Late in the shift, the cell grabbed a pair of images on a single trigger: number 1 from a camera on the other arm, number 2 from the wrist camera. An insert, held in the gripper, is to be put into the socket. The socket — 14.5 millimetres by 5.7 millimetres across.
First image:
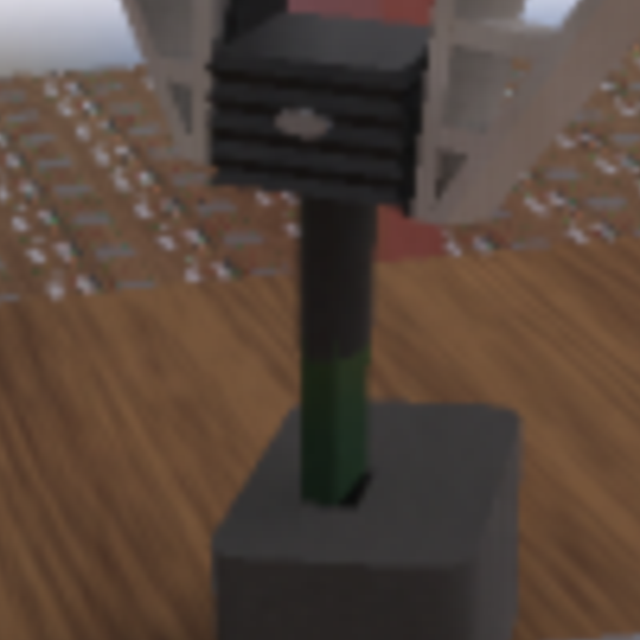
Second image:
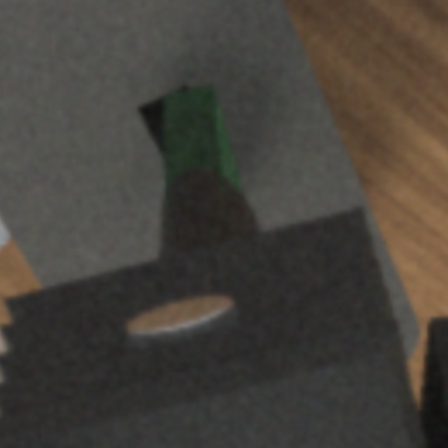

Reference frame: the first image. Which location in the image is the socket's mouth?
(347,488)
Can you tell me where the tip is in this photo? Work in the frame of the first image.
(334,485)
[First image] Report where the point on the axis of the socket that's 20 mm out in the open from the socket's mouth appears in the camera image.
(342,353)
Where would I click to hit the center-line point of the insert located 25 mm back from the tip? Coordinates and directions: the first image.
(336,317)
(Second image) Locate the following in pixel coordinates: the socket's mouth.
(190,154)
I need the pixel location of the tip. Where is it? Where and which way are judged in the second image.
(205,147)
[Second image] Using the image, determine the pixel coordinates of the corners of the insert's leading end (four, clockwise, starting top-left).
(165,96), (211,83), (244,196), (199,207)
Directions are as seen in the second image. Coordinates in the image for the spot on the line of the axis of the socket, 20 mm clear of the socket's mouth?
(209,248)
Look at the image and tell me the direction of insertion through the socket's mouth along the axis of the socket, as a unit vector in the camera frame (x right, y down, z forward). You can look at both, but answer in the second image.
[-0.10, -0.54, 0.83]
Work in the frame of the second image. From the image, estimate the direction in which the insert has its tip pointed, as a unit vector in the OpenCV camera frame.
[-0.04, -0.53, 0.85]
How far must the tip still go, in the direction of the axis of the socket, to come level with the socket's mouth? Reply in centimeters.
0.0 cm
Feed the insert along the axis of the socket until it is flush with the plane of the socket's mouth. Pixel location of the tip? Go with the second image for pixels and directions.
(205,145)
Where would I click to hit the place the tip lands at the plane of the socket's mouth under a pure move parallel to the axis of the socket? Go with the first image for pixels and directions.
(334,488)
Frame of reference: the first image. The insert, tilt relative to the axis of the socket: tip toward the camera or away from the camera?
away
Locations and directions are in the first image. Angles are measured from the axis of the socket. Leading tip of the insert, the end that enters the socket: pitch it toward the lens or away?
Toward the lens
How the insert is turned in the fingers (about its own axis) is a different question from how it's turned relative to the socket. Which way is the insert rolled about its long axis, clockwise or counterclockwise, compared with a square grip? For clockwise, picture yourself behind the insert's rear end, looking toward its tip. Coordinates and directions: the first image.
counterclockwise
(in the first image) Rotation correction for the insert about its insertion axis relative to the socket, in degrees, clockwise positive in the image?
-9
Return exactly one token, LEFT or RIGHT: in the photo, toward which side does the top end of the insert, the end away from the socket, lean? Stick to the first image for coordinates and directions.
RIGHT
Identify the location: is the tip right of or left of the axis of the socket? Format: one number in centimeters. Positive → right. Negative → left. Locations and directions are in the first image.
-0.2
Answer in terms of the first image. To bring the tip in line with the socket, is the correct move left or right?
right
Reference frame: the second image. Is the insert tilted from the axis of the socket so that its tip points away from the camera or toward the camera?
away
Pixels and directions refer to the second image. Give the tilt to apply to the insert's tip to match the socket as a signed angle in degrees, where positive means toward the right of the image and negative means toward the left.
-3°
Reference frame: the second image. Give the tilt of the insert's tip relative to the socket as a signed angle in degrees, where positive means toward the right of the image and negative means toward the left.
+3°
